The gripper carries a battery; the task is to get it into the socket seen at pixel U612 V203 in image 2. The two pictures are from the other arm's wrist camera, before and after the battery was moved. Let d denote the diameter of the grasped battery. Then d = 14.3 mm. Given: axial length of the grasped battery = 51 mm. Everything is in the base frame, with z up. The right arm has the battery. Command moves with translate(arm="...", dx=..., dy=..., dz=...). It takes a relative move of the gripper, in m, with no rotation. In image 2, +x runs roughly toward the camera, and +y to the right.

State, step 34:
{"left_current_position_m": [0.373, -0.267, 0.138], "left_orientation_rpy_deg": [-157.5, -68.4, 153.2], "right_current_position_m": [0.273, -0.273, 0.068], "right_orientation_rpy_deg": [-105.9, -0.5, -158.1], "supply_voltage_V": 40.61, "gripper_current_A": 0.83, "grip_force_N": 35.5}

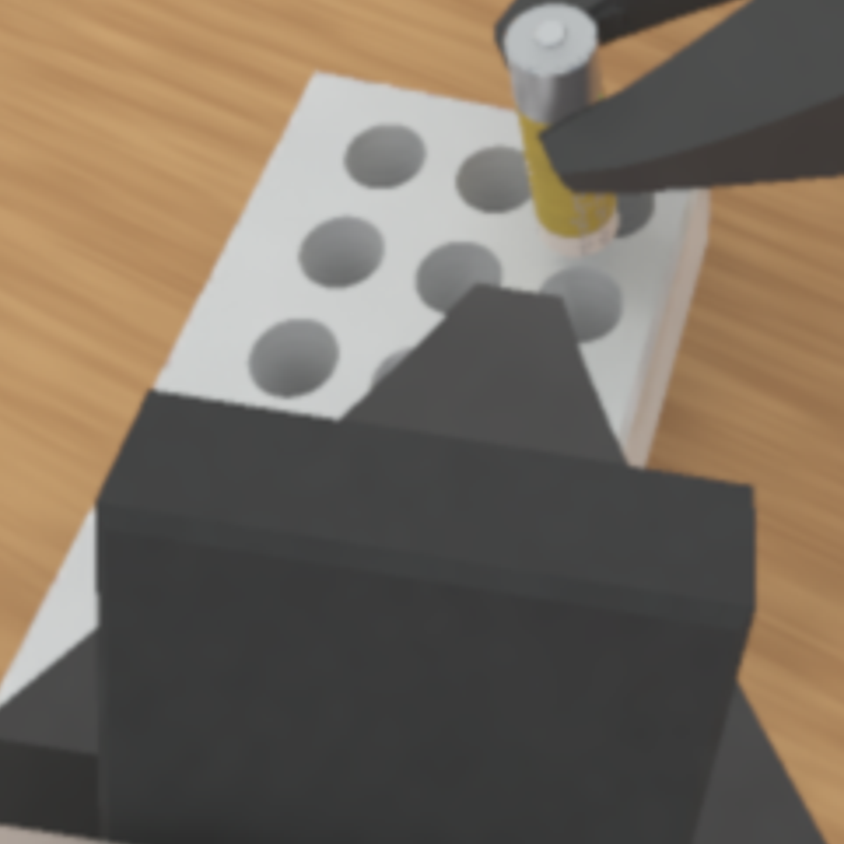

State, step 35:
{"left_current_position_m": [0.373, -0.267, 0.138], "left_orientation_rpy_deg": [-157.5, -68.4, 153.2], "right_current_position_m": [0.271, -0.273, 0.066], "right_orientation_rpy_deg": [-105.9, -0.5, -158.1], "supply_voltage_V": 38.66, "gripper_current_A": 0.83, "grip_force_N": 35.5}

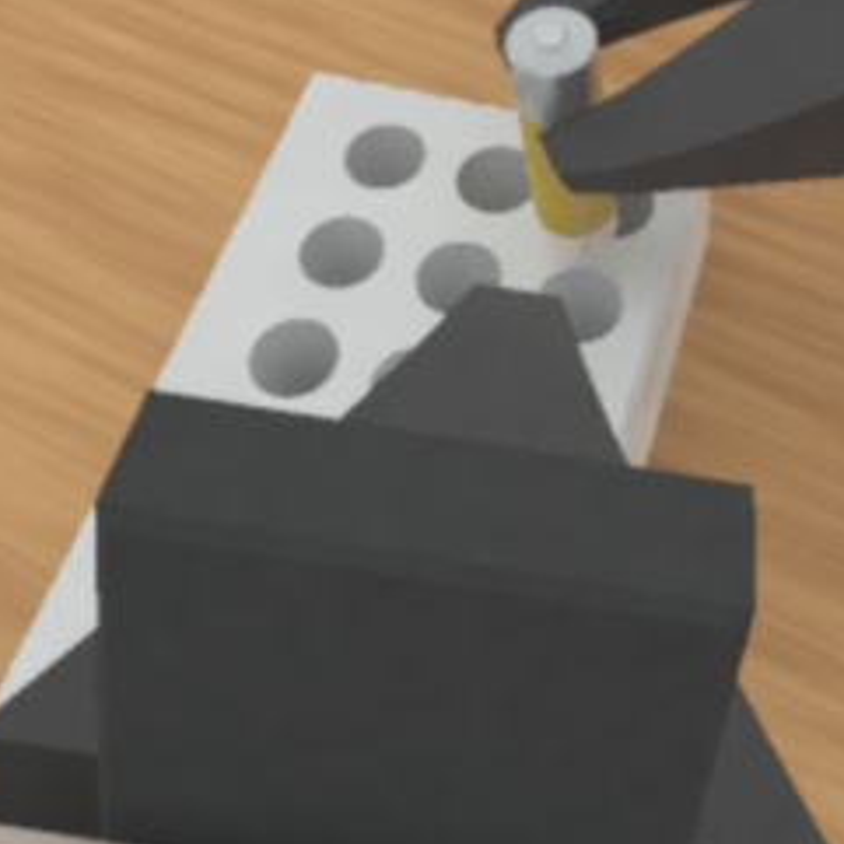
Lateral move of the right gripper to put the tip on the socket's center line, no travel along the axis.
translate(arm="right", dx=-0.005, dy=0.006, dz=0.000)
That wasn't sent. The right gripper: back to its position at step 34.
translate(arm="right", dx=0.002, dy=0.000, dz=0.002)
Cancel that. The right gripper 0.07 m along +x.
translate(arm="right", dx=0.070, dy=0.000, dz=0.000)
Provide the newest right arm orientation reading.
[-105.9, -0.5, -158.1]
